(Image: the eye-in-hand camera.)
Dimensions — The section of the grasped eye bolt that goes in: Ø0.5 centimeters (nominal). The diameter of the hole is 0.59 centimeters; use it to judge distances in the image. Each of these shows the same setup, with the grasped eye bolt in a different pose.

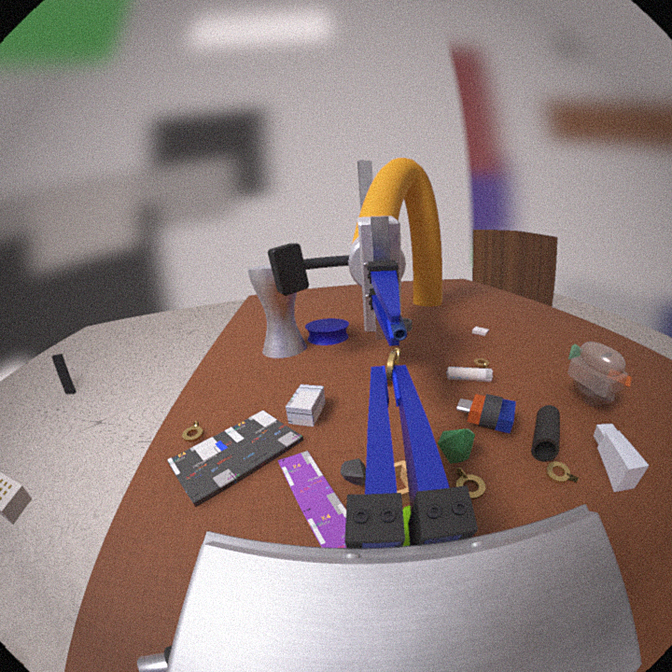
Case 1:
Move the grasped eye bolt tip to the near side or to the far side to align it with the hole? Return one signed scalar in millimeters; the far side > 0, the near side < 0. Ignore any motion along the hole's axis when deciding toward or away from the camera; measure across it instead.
-4.1
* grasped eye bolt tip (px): [397, 351]

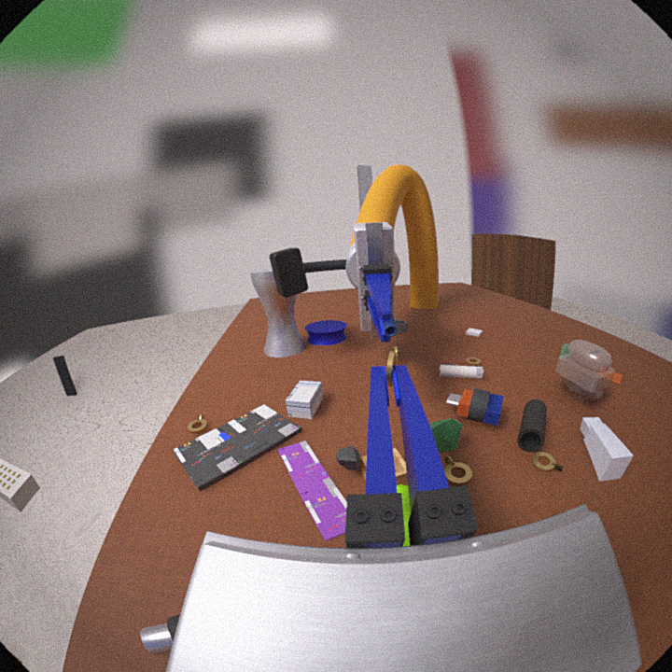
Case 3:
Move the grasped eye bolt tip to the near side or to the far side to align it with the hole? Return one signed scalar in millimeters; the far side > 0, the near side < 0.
2.1
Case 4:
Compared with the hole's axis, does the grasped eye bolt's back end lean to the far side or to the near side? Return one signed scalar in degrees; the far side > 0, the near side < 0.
6
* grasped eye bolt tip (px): [395, 349]

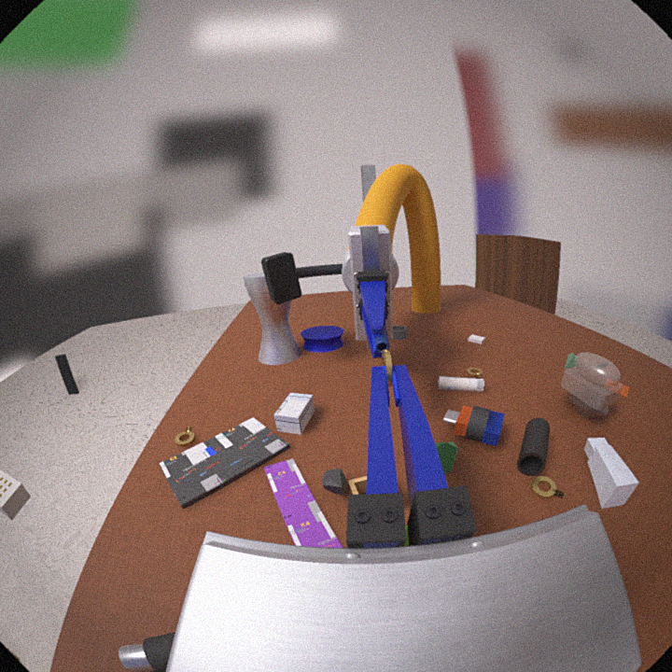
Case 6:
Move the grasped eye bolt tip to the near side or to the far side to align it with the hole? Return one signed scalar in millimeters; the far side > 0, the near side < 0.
1.0
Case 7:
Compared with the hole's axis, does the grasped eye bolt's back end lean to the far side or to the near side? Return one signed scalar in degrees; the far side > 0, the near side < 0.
1
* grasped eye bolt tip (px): [385, 352]

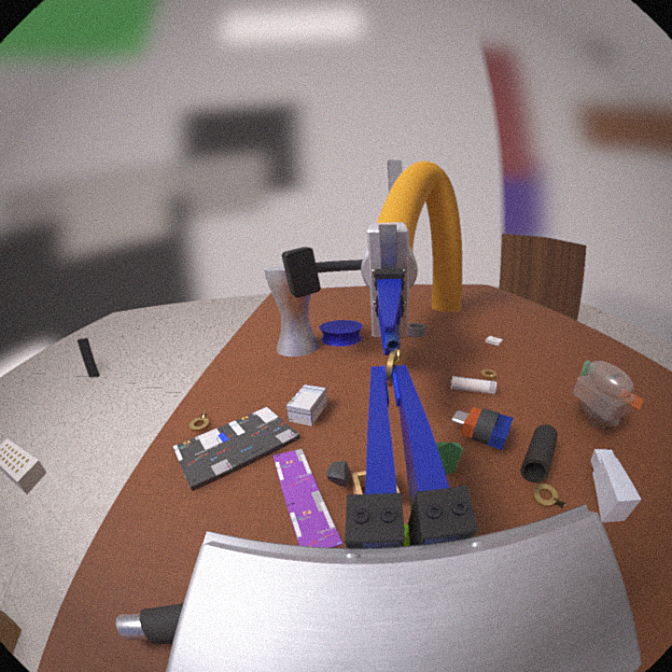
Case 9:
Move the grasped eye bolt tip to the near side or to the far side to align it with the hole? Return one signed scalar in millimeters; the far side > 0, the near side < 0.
2.0
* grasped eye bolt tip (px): [397, 352]

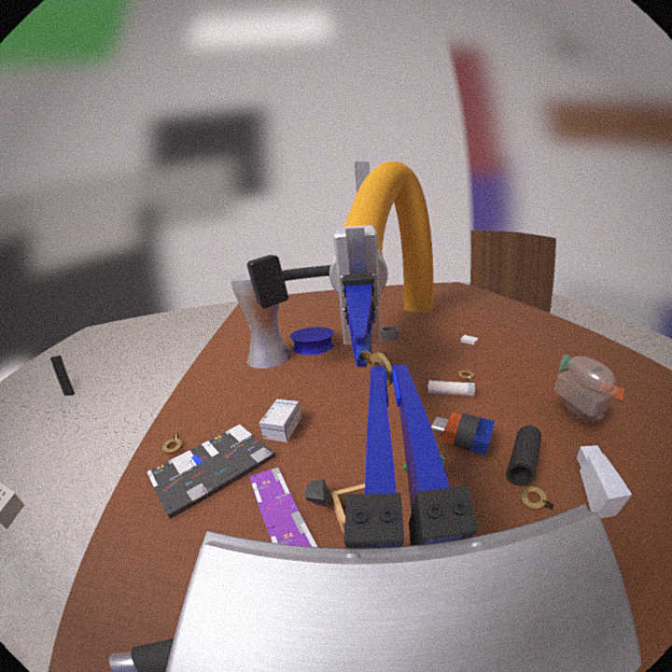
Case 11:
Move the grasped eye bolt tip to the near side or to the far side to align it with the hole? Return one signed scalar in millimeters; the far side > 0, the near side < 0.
4.5
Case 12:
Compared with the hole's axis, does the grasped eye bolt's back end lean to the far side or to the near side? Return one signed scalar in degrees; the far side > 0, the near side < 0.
6
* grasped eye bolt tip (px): [365, 353]

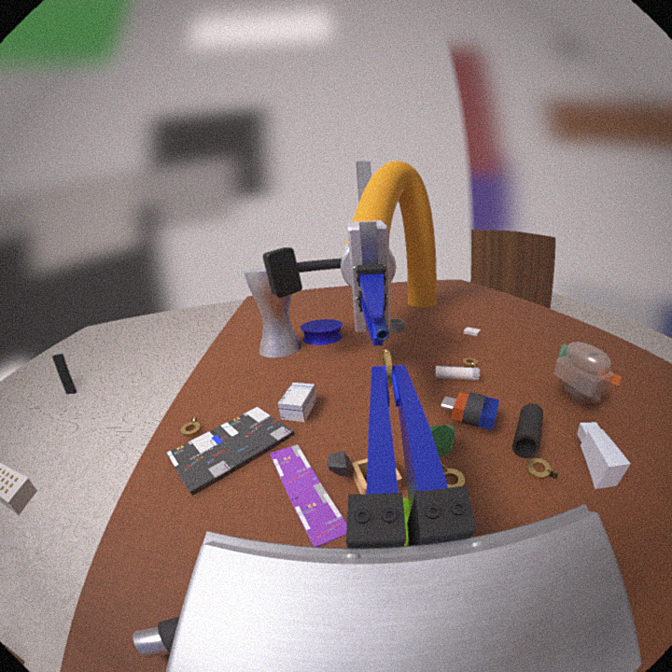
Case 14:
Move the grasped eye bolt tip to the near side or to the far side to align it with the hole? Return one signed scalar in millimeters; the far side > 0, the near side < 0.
0.0
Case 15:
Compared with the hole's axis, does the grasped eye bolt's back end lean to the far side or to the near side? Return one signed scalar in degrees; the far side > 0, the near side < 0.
0
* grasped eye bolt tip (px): [385, 352]

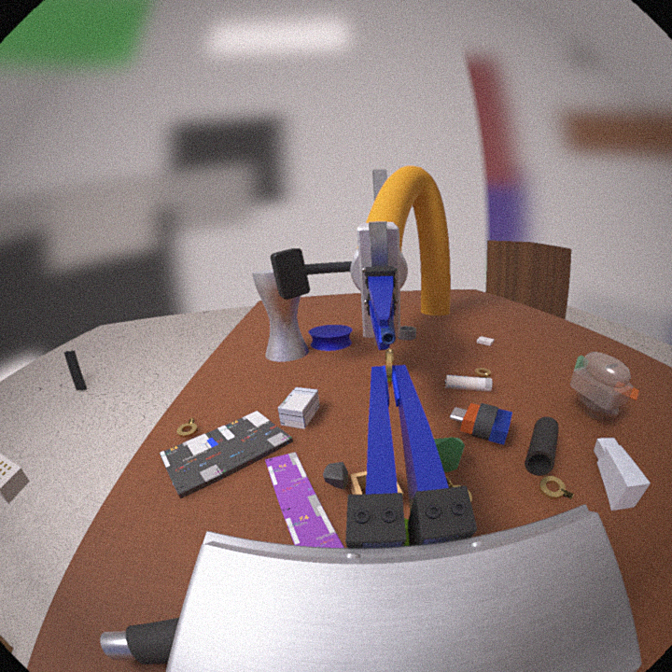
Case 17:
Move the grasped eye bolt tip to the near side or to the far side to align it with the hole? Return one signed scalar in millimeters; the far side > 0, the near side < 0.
-4.5
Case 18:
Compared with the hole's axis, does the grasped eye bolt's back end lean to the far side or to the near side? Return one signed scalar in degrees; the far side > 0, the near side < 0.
4
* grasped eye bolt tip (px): [389, 351]
